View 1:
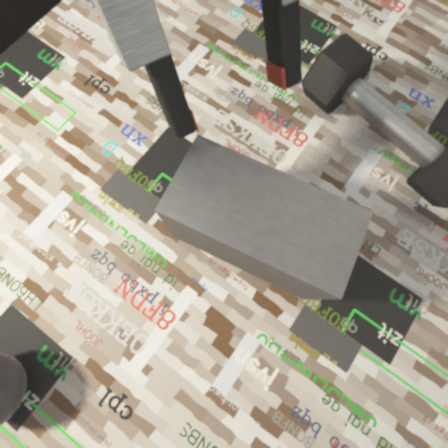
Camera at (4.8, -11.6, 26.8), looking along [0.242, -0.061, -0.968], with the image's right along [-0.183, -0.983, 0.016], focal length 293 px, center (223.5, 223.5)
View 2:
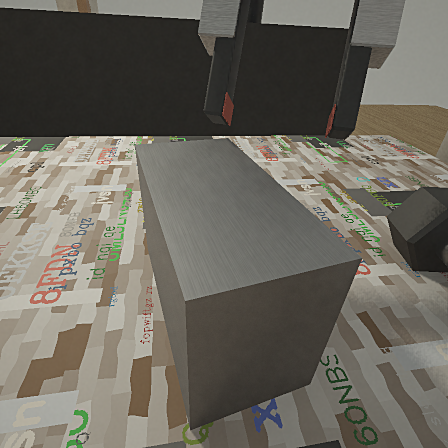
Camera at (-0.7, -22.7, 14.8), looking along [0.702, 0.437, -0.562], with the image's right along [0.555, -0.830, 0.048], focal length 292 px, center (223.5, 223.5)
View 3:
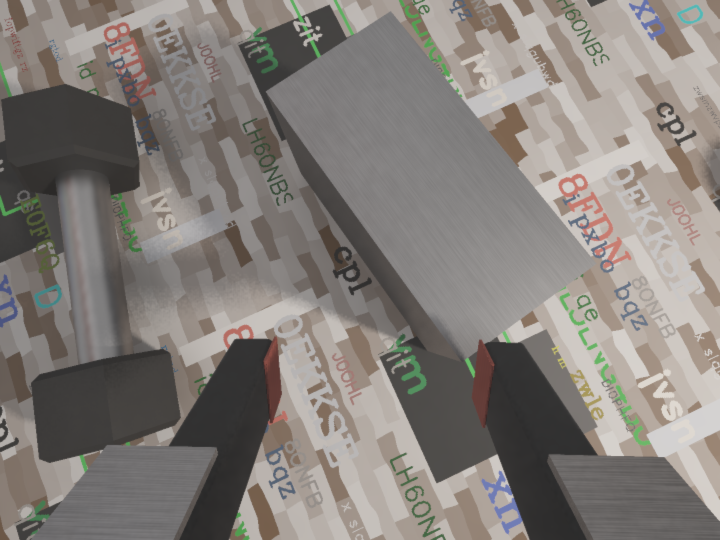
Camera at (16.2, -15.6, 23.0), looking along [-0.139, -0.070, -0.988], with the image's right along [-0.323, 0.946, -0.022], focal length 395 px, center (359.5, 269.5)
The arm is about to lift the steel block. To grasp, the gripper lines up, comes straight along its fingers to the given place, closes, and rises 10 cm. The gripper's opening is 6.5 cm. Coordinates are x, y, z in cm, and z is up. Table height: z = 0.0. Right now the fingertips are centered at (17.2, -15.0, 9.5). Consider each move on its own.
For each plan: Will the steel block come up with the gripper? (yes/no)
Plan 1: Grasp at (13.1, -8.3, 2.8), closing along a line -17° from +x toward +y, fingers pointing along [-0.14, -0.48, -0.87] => no
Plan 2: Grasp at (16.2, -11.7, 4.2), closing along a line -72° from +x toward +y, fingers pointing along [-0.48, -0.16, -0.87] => no
